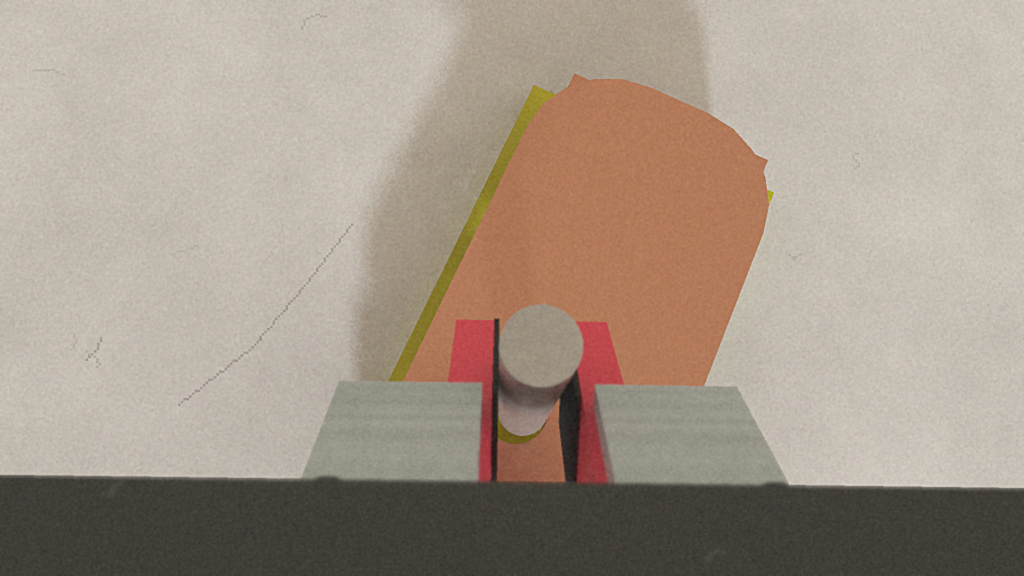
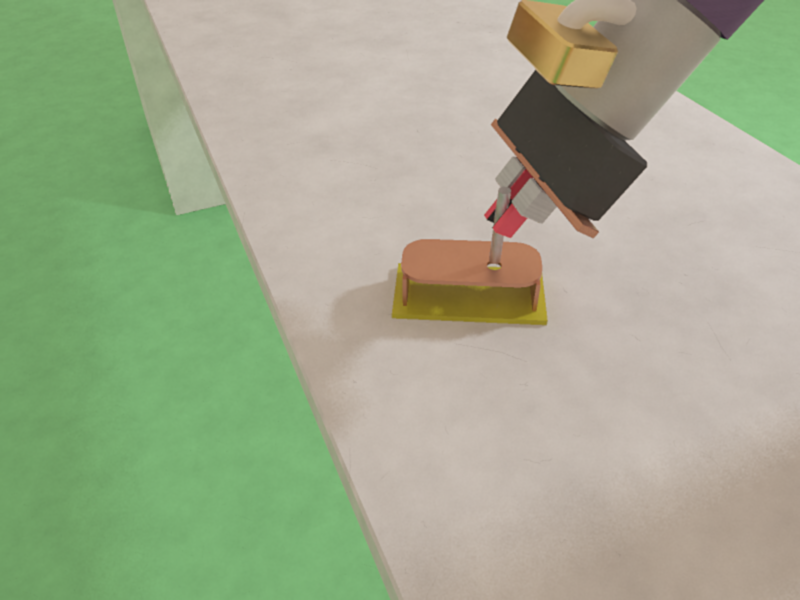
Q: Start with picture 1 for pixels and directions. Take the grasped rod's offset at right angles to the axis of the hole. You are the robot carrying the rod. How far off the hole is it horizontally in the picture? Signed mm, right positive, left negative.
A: +1 mm

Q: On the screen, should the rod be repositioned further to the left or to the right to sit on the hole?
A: It should be repositioned further to the left.

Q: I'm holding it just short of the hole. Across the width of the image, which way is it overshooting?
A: To the right.

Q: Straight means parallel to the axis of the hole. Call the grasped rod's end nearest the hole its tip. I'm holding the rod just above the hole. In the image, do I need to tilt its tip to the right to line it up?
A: No

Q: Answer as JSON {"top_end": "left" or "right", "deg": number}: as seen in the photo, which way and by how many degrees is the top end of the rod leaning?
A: {"top_end": "left", "deg": 3.7}

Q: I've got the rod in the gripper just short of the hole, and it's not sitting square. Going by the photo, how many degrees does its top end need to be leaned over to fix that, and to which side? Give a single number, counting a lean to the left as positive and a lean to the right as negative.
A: -3.7°
